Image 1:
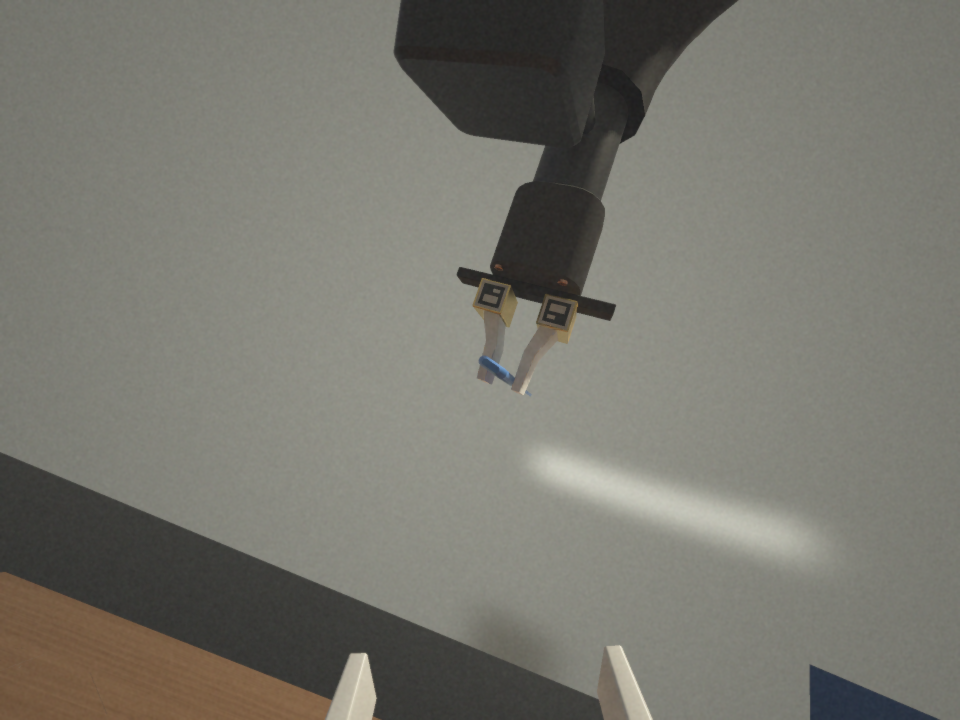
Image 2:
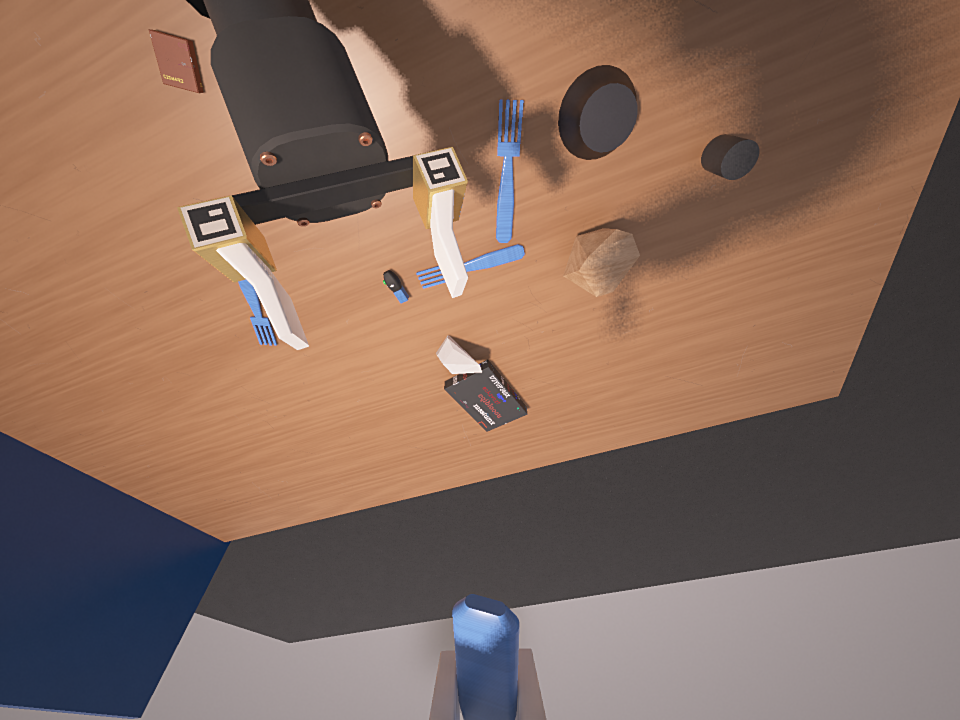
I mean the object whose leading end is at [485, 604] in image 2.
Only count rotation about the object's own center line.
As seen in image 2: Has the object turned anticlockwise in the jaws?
no

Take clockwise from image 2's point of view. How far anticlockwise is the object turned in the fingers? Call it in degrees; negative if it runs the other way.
-17

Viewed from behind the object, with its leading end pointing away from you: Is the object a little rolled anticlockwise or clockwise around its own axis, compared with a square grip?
anticlockwise

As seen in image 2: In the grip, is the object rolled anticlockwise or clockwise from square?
clockwise
